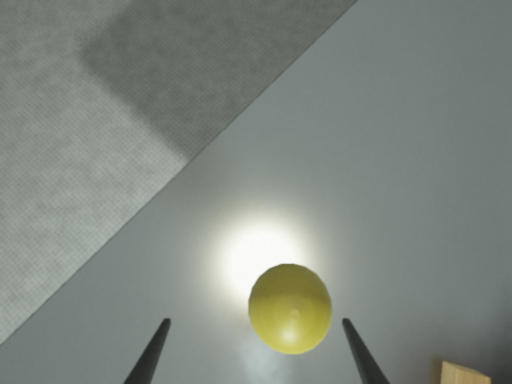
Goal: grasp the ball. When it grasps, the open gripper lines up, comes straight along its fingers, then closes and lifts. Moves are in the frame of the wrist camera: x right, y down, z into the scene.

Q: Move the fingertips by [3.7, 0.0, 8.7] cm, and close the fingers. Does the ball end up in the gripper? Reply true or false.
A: false
